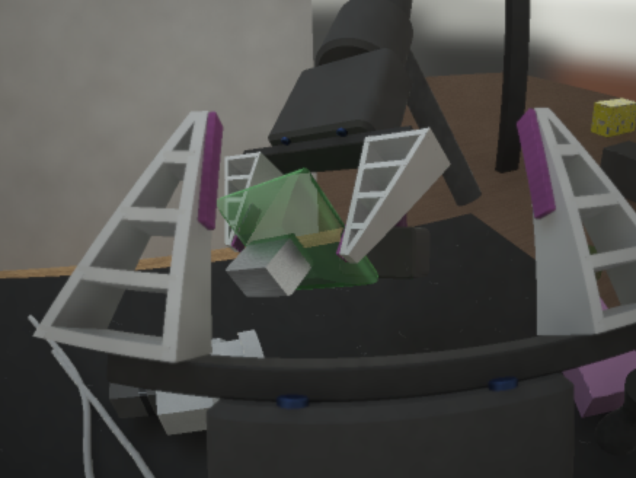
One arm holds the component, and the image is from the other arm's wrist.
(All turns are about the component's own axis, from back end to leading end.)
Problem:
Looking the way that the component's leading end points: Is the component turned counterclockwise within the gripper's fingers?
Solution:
no
